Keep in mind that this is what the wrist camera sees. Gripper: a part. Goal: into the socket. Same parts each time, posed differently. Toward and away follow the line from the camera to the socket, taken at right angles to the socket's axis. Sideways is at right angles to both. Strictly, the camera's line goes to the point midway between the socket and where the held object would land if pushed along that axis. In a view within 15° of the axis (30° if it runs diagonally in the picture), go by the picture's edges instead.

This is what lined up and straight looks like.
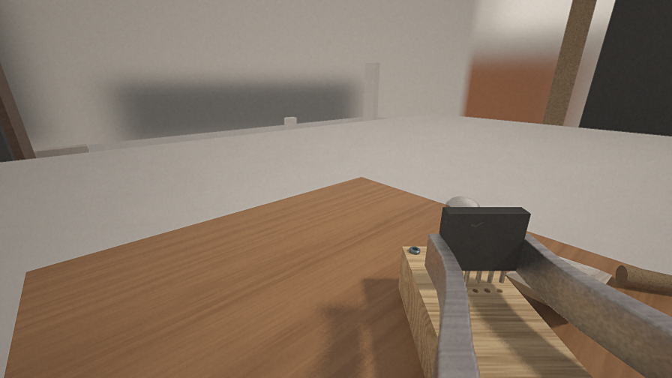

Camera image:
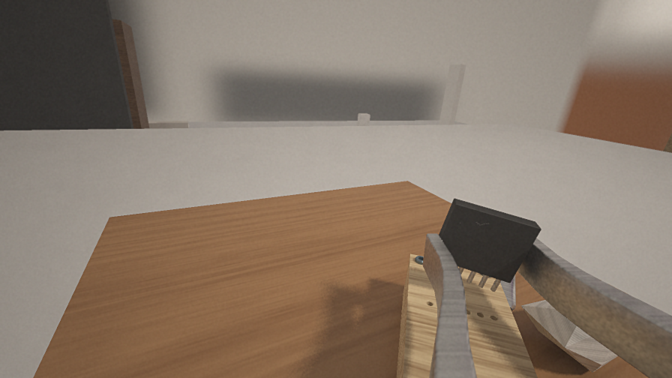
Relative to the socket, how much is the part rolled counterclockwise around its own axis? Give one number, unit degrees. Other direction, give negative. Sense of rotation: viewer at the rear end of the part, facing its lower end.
0.5
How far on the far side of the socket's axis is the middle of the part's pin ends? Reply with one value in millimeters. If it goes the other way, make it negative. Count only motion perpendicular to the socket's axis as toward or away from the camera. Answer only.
7.6
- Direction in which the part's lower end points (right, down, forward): [-0.21, 0.89, 0.40]

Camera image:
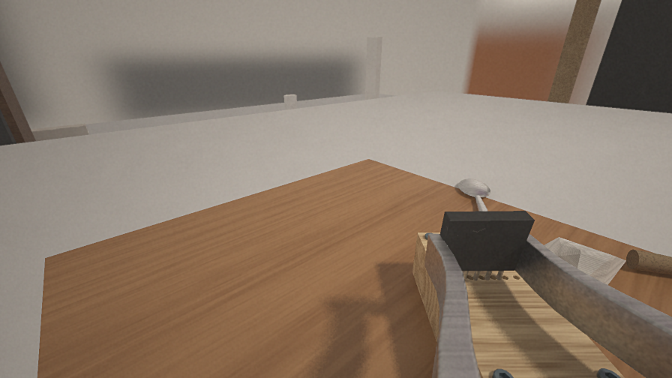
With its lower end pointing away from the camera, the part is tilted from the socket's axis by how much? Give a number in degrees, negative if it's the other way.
4.8
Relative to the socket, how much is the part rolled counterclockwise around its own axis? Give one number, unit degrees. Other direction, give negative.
0.0
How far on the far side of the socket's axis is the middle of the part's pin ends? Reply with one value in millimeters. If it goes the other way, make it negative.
-5.7
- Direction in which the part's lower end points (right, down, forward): [0.01, 0.86, 0.51]
